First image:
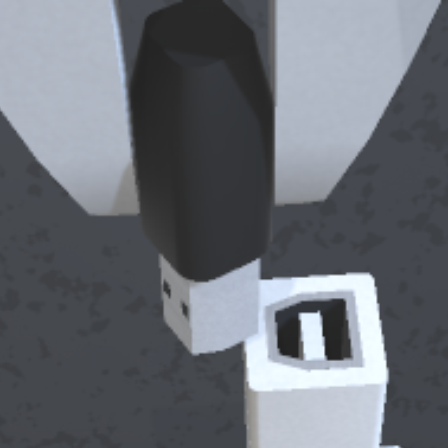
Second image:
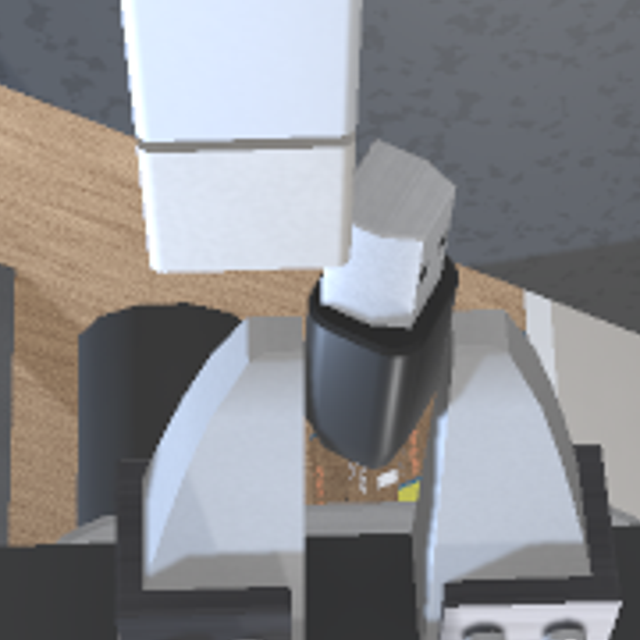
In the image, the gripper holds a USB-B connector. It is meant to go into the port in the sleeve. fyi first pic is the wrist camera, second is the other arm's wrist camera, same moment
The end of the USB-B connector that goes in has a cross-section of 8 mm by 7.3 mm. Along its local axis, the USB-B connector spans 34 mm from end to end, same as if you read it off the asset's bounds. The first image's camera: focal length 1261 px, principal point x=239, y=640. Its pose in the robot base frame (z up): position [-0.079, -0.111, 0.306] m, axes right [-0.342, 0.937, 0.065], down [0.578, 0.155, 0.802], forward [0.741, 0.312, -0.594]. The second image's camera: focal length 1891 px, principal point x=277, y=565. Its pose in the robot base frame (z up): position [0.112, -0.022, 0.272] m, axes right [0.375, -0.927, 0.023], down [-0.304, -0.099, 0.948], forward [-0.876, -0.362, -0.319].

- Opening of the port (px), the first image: x=312, y=330
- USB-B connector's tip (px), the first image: x=208, y=324
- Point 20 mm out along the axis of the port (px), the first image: x=318, y=182
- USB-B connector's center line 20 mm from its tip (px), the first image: x=203, y=169
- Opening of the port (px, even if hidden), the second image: x=247, y=186
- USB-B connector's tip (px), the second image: x=395, y=192
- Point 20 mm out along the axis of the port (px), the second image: x=252, y=341
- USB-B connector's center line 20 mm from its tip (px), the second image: x=377, y=340
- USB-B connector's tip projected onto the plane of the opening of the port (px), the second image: x=397, y=178
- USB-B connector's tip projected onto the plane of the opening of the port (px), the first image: x=209, y=335
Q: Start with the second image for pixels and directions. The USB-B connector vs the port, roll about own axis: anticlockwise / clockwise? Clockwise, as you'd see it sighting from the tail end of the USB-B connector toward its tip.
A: Anticlockwise
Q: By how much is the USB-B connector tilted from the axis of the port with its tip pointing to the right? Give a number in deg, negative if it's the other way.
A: 2
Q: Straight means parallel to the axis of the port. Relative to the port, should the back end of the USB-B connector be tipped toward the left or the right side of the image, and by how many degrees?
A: Toward the right side, 2 degrees
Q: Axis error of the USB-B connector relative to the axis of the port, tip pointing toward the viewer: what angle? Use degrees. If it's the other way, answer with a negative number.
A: 1
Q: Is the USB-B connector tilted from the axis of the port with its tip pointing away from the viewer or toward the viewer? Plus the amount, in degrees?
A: 1° toward
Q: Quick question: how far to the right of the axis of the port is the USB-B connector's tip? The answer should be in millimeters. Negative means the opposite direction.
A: 10.9
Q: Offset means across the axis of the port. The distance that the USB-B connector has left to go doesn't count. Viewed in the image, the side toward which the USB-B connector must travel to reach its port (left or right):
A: Left
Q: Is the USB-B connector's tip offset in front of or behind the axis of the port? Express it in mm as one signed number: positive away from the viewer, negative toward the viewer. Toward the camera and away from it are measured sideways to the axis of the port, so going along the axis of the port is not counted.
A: 1.0
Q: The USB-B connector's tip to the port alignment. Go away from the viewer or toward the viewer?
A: Toward
